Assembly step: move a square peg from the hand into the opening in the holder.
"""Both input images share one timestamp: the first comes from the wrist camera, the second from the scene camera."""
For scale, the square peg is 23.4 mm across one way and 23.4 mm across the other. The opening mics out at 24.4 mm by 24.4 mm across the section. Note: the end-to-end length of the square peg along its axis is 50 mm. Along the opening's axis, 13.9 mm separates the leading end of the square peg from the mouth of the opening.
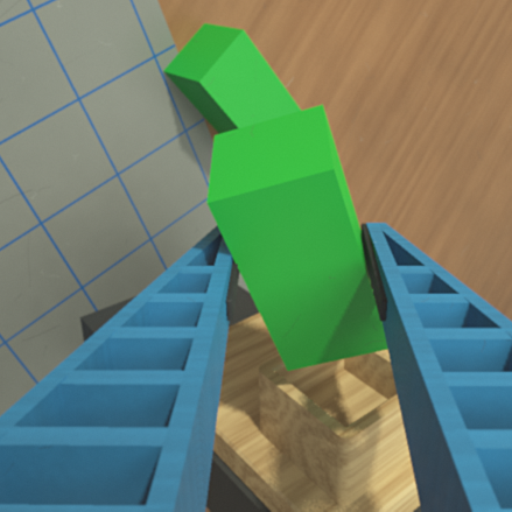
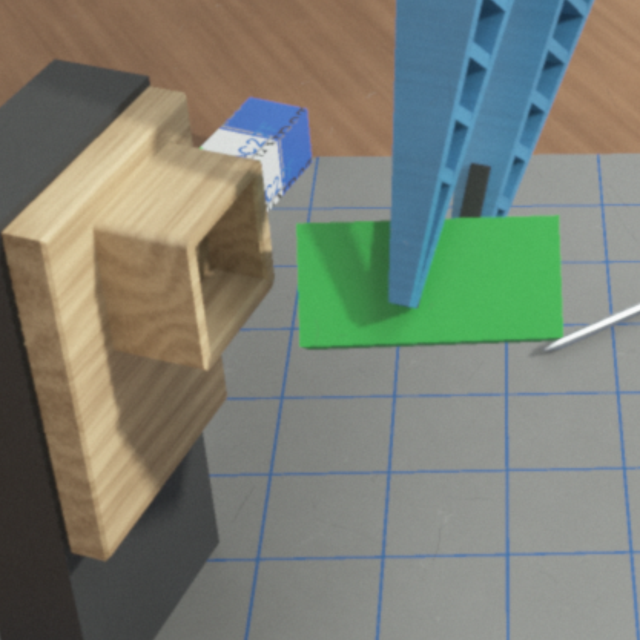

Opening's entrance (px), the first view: (345, 373)
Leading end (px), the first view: (333, 320)
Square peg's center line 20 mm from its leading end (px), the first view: (310, 260)
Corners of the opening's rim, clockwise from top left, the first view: (275, 369), (345, 331), (418, 377), (346, 424)
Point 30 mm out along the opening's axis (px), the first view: (350, 264)
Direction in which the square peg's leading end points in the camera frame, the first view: [0.30, 0.76, 0.57]
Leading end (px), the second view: (303, 288)
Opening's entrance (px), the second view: (233, 264)
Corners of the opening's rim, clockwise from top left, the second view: (255, 179), (266, 279), (211, 350), (197, 248)
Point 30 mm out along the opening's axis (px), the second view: (375, 293)
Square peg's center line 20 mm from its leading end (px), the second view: (406, 285)
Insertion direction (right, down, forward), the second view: [-0.95, -0.19, 0.23]
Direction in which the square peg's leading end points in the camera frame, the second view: [-1.00, 0.03, -0.07]
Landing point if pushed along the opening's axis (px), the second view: (238, 275)
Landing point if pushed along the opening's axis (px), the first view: (331, 368)

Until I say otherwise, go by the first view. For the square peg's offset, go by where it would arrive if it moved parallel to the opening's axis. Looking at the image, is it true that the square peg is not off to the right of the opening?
Yes

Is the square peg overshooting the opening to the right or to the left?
left

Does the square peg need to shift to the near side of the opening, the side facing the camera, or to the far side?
near

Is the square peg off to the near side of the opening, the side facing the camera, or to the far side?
far

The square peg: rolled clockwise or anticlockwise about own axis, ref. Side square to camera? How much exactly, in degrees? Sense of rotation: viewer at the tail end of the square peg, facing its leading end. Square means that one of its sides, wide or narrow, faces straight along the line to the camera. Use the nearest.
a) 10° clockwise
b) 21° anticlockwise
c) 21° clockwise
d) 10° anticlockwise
a

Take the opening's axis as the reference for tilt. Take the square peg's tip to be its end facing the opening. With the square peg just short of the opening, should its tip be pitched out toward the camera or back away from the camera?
Out toward the camera

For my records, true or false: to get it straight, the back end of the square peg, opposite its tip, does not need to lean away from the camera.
False

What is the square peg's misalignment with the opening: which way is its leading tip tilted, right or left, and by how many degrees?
Right, 15 degrees

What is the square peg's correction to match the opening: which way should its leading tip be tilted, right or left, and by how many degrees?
Left, 15 degrees

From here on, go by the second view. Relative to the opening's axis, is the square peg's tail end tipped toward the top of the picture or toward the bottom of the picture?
Up

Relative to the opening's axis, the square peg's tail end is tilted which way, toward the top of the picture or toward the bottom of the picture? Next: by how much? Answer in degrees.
14° up

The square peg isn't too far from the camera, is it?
Yes, it is.

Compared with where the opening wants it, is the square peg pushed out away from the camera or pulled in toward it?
Pushed out

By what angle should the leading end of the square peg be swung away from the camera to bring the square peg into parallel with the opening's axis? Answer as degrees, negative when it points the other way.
17
